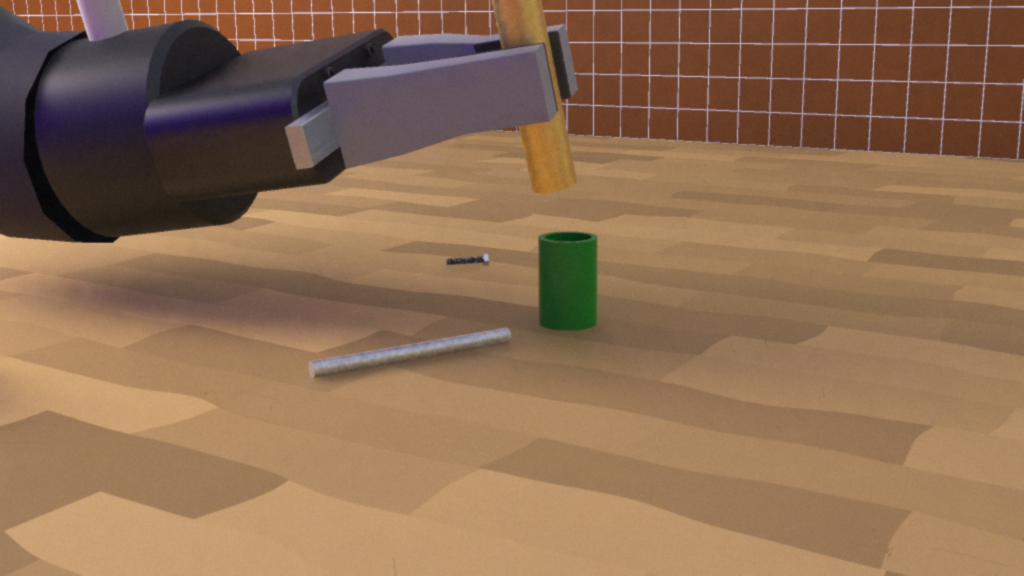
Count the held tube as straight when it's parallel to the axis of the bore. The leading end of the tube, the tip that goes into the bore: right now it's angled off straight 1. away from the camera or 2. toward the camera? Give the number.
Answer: 1
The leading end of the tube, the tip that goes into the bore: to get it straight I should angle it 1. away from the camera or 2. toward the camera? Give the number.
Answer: 2
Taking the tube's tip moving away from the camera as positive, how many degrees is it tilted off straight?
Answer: 8°
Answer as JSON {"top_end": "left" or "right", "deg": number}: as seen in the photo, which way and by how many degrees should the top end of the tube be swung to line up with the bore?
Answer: {"top_end": "right", "deg": 11}
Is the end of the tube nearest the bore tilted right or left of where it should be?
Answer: right
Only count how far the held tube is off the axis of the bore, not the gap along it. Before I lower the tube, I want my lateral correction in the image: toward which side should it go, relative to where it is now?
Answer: The right.
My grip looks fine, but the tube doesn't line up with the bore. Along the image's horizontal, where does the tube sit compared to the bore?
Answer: To the left of it.
